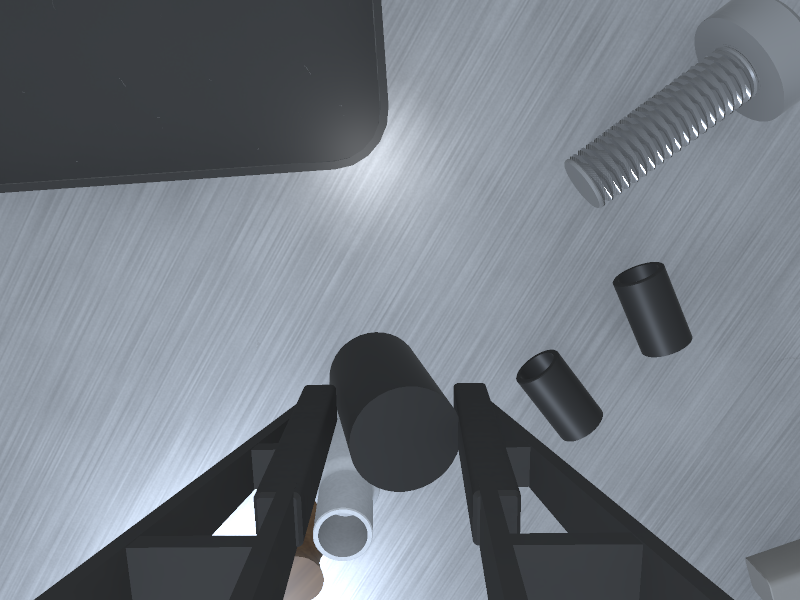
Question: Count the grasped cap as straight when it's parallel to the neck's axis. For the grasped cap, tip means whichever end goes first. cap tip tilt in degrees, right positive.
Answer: -9.6

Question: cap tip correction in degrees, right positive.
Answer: 9.6

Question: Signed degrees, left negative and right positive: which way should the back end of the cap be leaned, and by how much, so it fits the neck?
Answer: -9.6°

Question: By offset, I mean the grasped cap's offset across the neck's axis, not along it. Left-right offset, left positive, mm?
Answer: -5 mm

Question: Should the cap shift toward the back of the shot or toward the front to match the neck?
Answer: Toward the back

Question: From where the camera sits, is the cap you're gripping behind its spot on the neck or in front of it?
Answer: In front
